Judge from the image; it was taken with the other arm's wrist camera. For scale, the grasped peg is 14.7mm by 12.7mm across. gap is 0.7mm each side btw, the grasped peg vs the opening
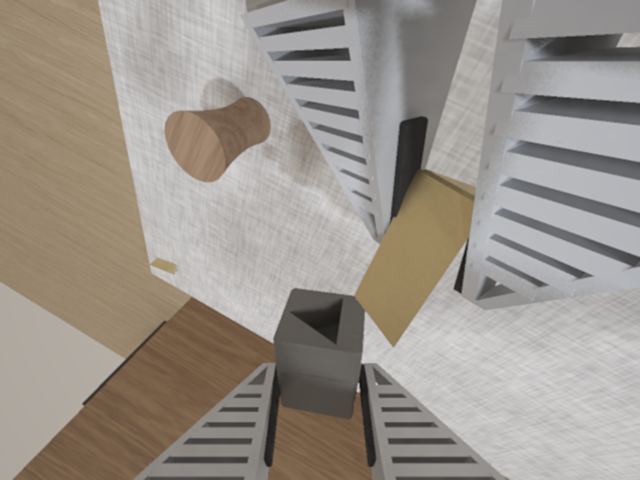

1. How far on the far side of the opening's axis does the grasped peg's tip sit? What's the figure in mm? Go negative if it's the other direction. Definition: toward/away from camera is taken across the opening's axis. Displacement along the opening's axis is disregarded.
-10.0

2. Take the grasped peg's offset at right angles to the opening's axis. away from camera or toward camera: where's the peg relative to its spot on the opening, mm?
toward camera, 10.0 mm

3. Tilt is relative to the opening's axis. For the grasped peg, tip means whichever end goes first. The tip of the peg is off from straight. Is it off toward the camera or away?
toward

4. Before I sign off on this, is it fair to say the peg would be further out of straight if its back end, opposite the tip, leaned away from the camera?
Yes

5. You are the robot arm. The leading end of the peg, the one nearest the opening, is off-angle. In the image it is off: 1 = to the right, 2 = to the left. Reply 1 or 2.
2

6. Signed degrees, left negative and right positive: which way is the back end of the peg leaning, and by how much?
+17°

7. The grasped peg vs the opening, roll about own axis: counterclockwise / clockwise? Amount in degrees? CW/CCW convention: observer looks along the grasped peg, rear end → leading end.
clockwise, 23°

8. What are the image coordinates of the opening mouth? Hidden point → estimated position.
[322, 316]

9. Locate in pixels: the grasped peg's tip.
[385, 318]

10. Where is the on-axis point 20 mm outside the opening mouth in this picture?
[324, 261]

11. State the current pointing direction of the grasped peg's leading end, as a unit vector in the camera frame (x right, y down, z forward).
[-0.32, 0.82, 0.47]

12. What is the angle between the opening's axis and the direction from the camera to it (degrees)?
41°

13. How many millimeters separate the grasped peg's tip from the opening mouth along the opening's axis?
13.6 mm

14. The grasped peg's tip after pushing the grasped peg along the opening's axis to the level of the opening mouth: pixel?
[377, 356]

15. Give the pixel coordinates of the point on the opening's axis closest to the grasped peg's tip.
[323, 280]
